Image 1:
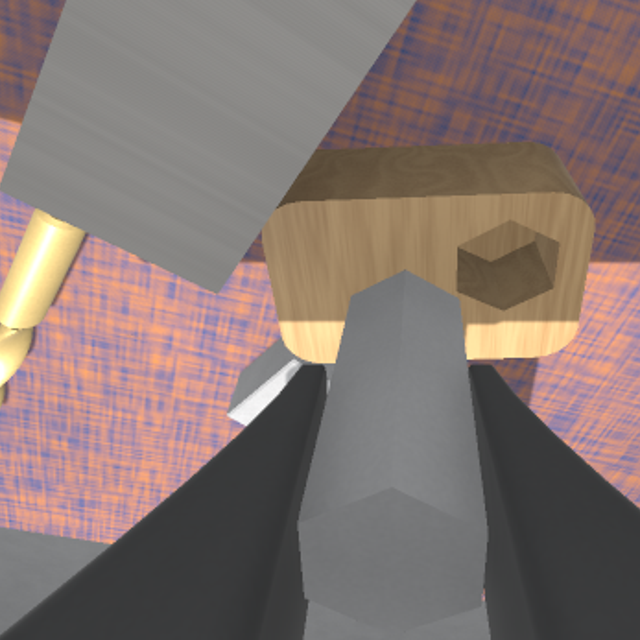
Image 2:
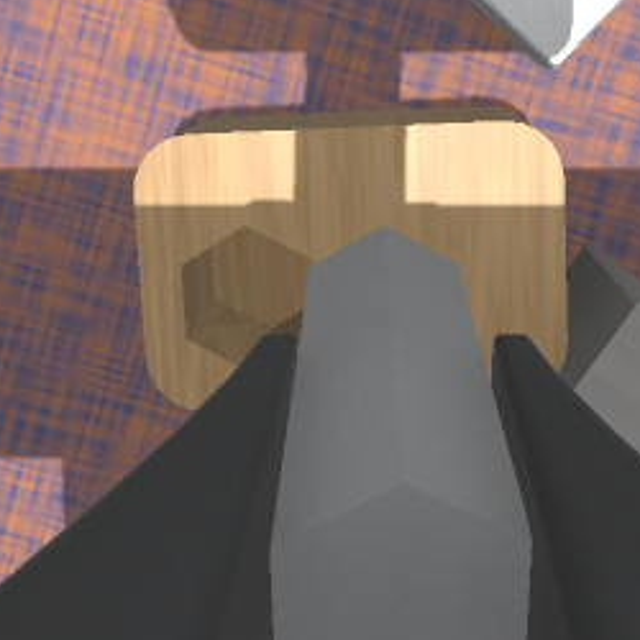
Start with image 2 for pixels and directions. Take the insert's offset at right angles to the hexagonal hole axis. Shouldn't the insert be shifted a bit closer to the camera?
No
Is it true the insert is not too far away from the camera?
Yes
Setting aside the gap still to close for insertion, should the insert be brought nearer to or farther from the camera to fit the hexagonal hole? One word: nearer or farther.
farther
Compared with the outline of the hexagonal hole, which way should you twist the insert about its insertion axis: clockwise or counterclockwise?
Twist it counterclockwise.
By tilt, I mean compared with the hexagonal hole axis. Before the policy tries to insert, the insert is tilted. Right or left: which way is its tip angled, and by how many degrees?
Left, 5 degrees
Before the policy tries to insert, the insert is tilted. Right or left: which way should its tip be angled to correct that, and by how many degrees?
Right, 5 degrees
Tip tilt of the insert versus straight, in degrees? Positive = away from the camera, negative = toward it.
-8°
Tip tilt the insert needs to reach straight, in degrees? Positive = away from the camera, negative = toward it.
+8°
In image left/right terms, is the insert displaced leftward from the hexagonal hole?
No
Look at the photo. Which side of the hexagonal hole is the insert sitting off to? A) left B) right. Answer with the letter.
B
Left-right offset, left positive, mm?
-19 mm
